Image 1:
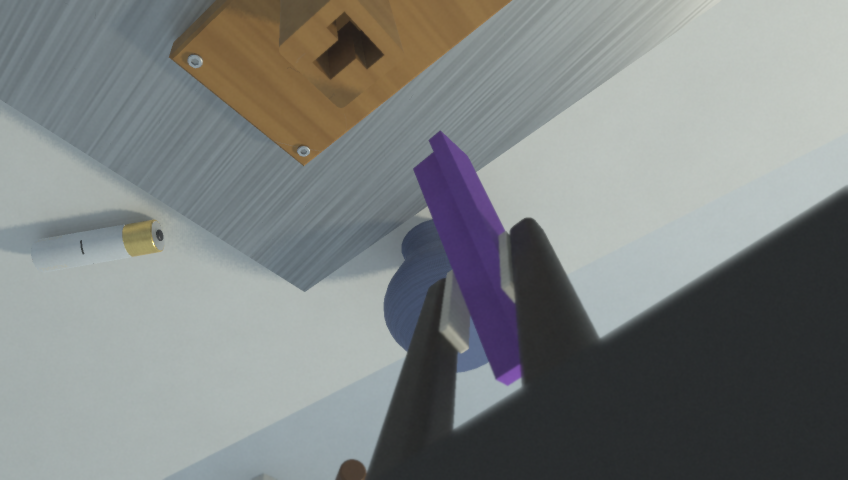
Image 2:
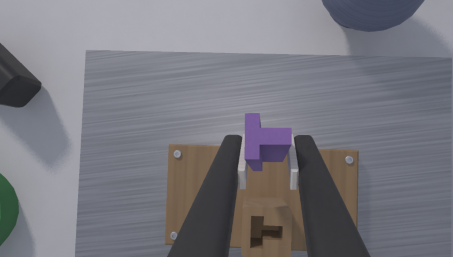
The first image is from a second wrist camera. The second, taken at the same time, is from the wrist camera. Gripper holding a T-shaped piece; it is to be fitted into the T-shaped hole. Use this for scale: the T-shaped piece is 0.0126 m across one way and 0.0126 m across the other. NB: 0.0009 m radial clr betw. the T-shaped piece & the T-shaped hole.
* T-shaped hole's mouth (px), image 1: (342, 52)
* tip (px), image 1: (436, 158)
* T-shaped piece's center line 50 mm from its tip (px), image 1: (500, 303)
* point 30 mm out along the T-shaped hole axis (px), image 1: (351, 119)
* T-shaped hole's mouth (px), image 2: (266, 232)
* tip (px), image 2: (267, 156)
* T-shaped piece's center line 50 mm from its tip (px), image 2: (267, 142)
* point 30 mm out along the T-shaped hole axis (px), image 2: (270, 248)
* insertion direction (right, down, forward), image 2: [0.05, 0.06, 1.00]
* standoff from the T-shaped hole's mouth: 9.8 mm
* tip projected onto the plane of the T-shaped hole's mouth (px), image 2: (266, 156)
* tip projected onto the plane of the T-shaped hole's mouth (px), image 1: (430, 137)
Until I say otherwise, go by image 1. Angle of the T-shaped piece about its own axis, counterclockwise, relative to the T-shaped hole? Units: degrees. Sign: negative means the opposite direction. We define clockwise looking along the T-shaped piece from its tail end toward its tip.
1.4
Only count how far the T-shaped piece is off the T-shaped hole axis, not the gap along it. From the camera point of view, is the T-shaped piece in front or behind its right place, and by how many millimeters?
Behind, 29.5 mm
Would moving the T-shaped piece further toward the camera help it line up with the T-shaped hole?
Yes
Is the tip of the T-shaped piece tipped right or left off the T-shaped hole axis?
left
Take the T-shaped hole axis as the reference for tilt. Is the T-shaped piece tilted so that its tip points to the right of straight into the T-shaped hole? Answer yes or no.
no
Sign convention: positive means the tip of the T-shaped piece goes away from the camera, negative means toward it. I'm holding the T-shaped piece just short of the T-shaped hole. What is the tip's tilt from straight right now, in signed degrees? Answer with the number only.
-3.5
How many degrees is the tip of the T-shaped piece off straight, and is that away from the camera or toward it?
3.5°, toward the camera
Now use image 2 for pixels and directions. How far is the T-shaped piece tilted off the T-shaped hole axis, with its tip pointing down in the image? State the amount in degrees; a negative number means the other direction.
5.7
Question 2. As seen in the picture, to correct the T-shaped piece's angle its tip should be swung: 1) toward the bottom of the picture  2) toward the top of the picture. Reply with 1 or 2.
2
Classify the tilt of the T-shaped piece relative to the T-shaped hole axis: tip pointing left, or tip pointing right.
right
